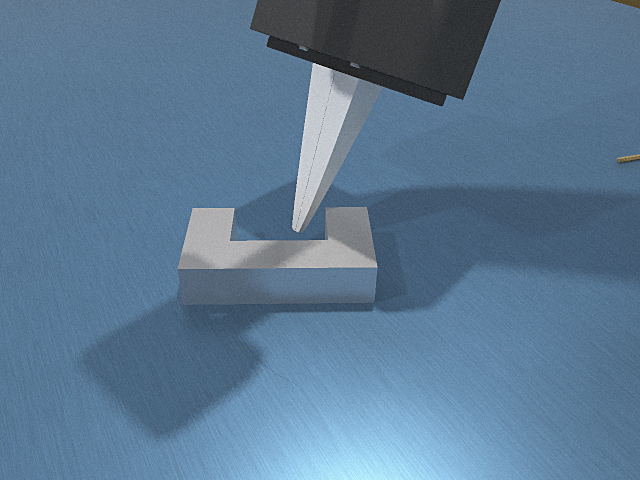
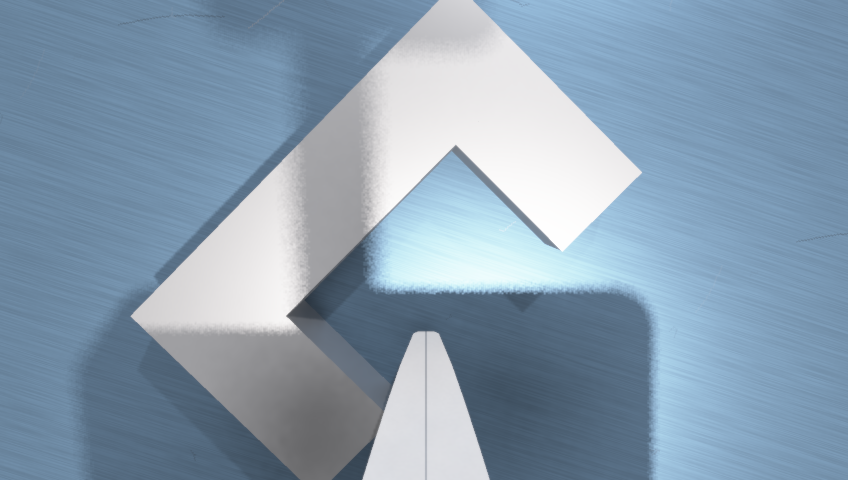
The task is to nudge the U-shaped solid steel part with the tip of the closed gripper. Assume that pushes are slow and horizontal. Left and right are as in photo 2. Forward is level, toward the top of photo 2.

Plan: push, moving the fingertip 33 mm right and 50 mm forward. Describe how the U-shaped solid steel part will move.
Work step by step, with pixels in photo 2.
The push goes from [426, 337] to [577, 109].
In photo 2, it goes mostly up.
The center of mass is at [371, 225].
The push's line passes right of the center of mass.
Pushing up, right of the center of mass, turns it counterclockwise.
Answer: It slides, and turns counterclockwise by about 20° (seen from above).

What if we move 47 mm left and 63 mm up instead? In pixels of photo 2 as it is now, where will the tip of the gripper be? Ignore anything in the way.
[74, 431]

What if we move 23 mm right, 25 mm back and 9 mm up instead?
[532, 463]

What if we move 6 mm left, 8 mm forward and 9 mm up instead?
[399, 306]

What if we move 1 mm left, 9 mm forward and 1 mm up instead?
[419, 298]
